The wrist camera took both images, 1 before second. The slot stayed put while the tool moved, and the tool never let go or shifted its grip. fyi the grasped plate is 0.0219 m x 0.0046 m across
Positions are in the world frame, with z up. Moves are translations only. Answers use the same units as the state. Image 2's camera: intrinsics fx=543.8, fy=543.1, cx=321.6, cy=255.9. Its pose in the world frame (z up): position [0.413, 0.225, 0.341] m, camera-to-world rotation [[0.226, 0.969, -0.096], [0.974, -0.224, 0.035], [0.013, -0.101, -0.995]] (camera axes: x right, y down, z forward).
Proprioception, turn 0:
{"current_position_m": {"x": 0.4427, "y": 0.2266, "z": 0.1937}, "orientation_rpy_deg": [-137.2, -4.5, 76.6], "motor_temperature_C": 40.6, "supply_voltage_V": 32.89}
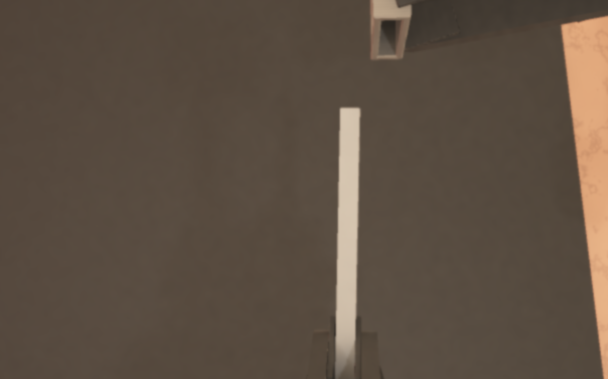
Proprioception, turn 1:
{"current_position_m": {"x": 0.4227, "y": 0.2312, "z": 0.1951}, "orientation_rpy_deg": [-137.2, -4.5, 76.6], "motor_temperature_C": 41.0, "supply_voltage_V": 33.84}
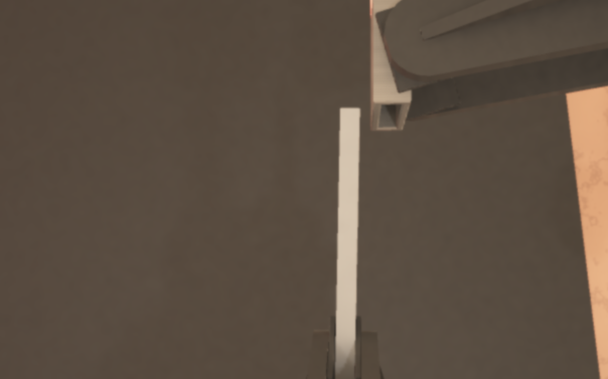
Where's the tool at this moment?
{"x": 0.4227, "y": 0.2312, "z": 0.1951}
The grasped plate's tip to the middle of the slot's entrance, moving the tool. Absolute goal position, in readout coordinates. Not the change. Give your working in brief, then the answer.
Now at {"x": 0.4227, "y": 0.2312, "z": 0.1951}
Move by {"x": 0.0017, "y": 0.0101, "z": -0.0007}
x: 0.4227 + 0.0017 = 0.4244
y: 0.2312 + 0.0101 = 0.2413
z: 0.1951 - 0.0007 = 0.1944
Answer: {"x": 0.4244, "y": 0.2413, "z": 0.1944}
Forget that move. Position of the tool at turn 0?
{"x": 0.4427, "y": 0.2266, "z": 0.1937}
